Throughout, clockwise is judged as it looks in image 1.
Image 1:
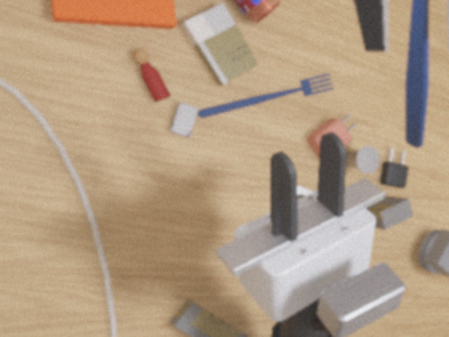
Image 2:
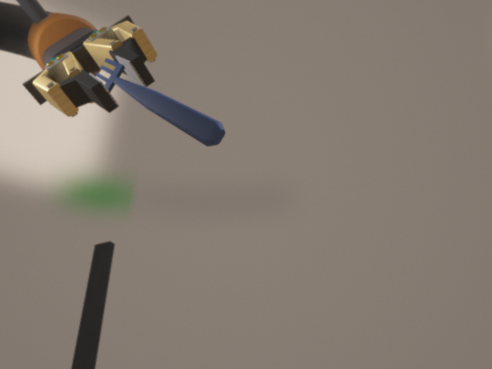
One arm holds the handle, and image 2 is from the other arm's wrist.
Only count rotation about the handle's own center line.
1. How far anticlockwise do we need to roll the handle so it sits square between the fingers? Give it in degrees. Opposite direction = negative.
24

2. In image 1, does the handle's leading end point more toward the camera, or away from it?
Away
